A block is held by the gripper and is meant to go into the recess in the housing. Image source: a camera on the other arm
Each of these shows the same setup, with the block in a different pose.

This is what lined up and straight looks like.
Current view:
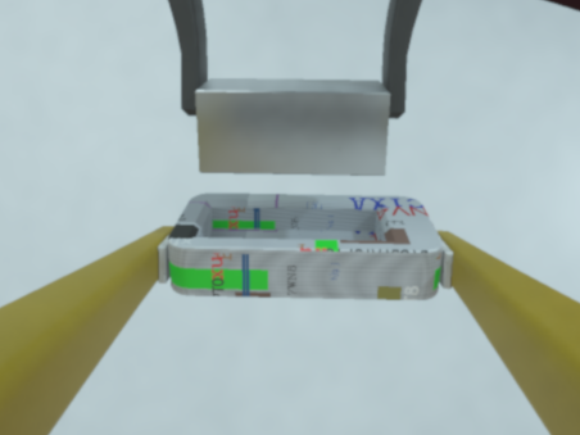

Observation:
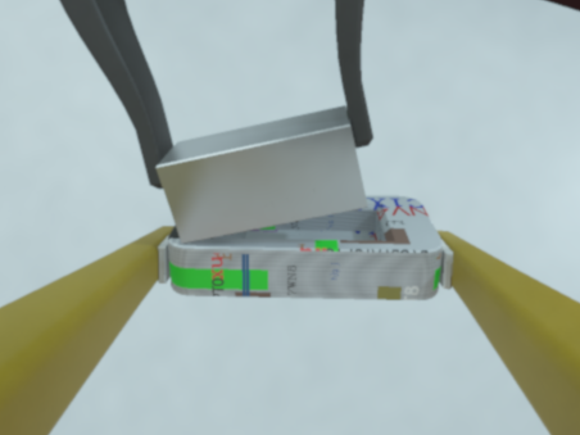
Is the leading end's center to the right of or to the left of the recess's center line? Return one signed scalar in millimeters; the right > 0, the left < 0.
-5.1

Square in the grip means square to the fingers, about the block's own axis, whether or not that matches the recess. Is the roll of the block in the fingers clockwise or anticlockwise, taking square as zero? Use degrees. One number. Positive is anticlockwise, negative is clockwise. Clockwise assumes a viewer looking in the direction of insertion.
0

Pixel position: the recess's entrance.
[292, 218]

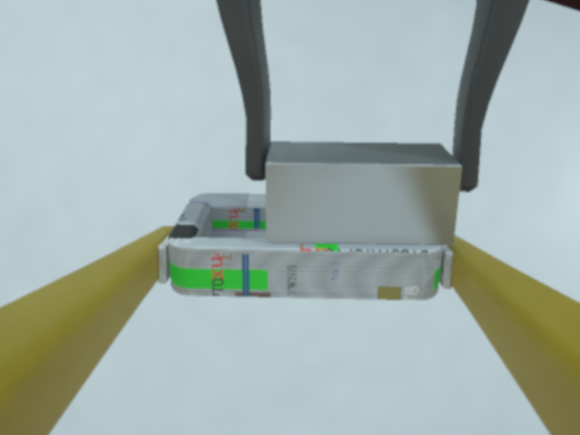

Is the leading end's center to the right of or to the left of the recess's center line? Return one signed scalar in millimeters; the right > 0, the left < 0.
19.9

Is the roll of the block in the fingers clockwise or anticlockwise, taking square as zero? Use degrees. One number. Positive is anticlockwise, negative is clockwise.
7

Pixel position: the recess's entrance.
[292, 218]

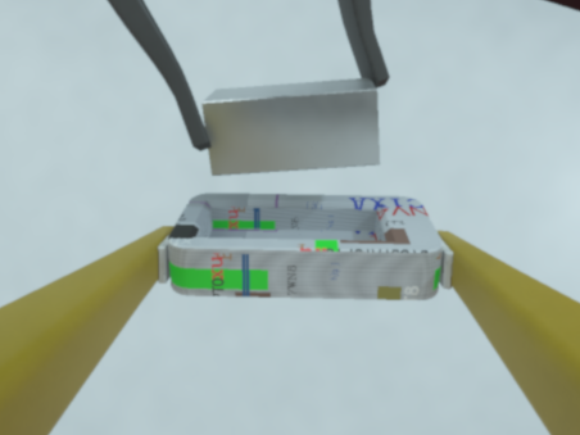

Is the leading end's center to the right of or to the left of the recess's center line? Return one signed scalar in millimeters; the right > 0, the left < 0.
1.1

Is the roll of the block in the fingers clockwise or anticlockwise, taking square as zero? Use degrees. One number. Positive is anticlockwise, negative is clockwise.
-18

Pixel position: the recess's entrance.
[292, 218]

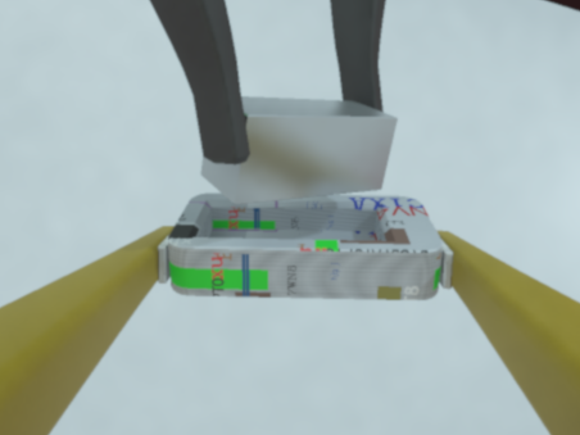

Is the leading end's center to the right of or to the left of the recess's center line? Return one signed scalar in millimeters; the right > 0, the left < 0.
0.8

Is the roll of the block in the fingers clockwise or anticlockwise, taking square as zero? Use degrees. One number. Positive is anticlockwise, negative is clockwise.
-14

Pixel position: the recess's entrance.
[292, 218]

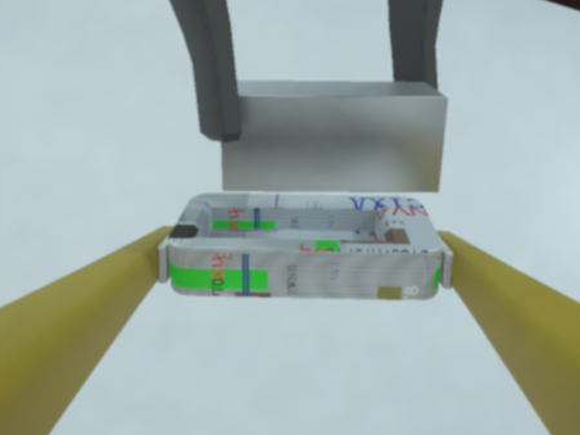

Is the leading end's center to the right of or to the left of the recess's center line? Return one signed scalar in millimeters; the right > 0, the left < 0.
10.1

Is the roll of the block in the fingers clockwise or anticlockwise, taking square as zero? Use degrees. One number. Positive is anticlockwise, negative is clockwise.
-31

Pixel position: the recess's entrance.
[292, 218]

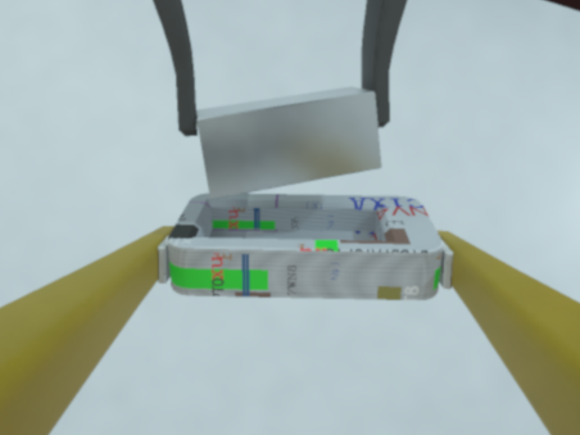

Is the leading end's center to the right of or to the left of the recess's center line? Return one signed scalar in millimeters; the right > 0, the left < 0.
-0.3

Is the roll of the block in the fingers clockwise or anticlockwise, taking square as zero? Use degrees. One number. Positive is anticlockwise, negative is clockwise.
1

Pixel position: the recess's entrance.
[292, 218]

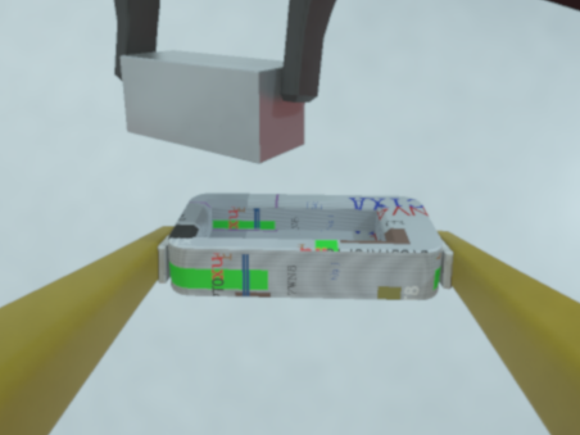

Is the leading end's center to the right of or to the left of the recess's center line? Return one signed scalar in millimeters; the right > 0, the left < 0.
-24.7

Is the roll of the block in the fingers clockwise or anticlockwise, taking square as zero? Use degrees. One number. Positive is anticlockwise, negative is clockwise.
-6

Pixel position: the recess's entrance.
[292, 218]
